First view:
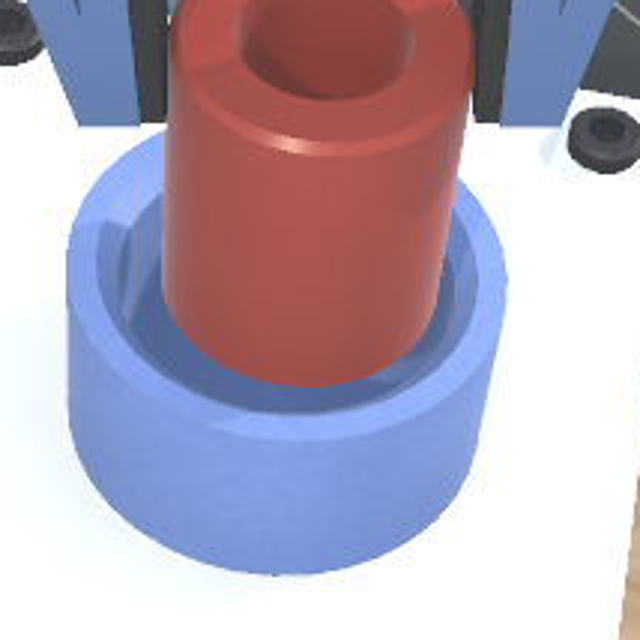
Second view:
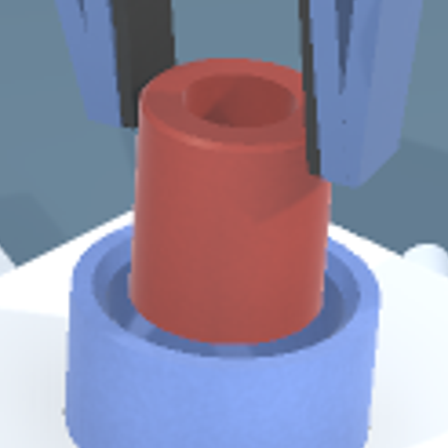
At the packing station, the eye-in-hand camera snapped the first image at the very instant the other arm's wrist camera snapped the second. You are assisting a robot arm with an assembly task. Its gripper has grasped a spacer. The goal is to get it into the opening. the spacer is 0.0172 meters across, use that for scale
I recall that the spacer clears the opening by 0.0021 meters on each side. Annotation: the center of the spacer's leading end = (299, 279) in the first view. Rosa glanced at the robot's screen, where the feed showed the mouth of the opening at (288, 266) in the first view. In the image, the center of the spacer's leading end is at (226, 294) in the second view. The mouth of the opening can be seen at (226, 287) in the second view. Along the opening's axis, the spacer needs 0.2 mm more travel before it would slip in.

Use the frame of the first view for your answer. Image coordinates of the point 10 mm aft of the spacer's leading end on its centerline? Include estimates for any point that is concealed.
(311, 162)
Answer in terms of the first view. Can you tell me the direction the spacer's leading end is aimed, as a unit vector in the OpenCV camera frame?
[-0.08, 0.52, 0.85]
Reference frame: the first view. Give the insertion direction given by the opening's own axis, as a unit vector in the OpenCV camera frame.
[-0.08, 0.52, 0.85]
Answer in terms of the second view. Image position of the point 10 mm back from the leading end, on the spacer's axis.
(232, 196)
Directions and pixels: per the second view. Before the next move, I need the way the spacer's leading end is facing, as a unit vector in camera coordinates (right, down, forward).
[-0.10, 0.88, 0.46]
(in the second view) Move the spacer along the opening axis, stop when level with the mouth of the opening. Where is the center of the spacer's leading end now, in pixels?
(226, 295)
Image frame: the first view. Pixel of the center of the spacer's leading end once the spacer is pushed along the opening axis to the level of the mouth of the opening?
(299, 281)
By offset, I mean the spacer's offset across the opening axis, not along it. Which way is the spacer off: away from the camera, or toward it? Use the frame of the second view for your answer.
toward
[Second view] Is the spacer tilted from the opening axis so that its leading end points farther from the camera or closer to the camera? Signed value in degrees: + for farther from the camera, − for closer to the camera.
0.1
